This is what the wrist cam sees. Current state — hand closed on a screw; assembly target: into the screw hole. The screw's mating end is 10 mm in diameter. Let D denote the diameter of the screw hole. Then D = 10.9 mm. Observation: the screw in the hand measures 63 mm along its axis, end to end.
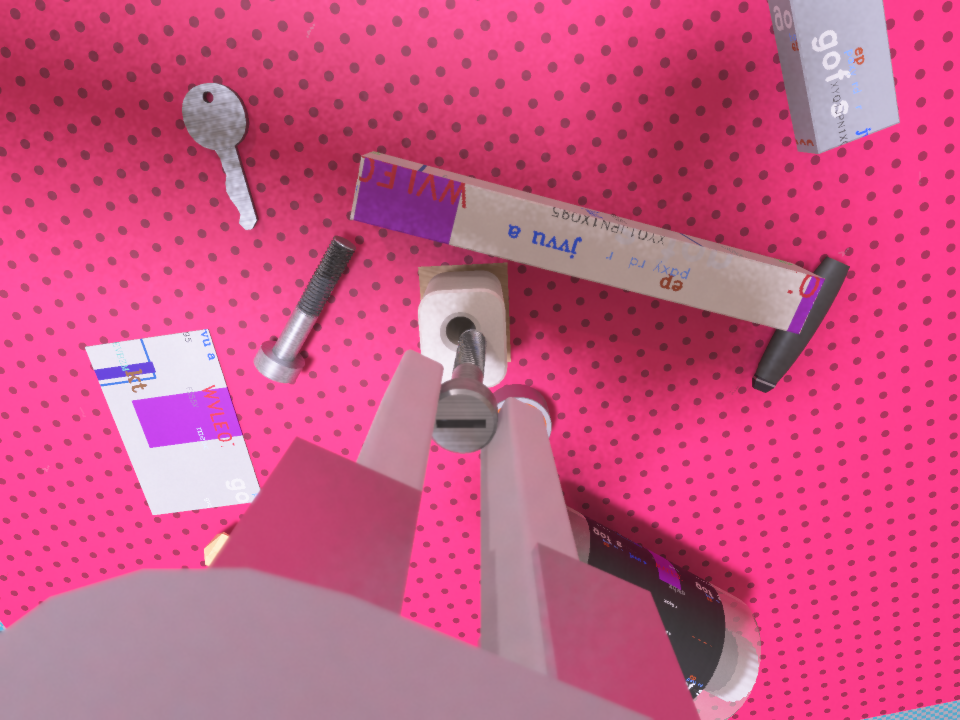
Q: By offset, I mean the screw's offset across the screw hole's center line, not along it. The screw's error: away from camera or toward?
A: Away from the camera.

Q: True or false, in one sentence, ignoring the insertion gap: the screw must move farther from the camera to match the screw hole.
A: False, it must not move farther from the camera.

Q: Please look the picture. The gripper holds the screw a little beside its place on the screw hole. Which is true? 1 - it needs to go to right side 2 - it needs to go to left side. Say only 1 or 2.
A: 2

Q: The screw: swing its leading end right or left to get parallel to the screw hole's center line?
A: Left

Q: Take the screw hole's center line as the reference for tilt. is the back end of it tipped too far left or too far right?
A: left

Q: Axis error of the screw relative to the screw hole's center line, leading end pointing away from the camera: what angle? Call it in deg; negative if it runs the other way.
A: -4.2

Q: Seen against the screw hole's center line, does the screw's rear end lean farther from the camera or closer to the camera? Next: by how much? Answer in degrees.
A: Farther, 4.2°

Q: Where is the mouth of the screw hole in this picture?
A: (460, 332)

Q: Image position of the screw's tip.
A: (472, 341)

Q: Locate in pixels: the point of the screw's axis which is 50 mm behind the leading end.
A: (464, 402)

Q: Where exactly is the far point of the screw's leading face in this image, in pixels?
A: (471, 354)

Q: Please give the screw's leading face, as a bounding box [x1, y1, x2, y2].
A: [459, 329, 486, 354]

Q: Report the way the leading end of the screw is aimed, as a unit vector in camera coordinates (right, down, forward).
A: [0.04, -0.36, 0.93]

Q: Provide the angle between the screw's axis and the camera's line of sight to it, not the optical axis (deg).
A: 19.9°

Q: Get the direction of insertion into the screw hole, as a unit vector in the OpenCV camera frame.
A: [0.00, -0.30, 0.95]

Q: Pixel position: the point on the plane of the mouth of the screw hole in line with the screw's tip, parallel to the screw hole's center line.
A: (472, 340)
